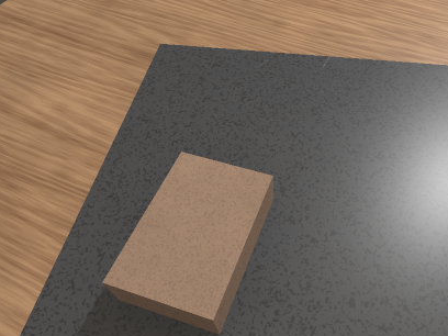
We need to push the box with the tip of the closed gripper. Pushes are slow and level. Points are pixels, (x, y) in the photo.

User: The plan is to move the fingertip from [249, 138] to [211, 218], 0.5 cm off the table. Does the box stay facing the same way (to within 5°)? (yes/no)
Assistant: yes

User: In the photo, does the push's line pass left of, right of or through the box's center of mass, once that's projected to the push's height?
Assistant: Through it

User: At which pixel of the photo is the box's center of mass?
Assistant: [198, 235]

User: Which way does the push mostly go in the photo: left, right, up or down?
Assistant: down
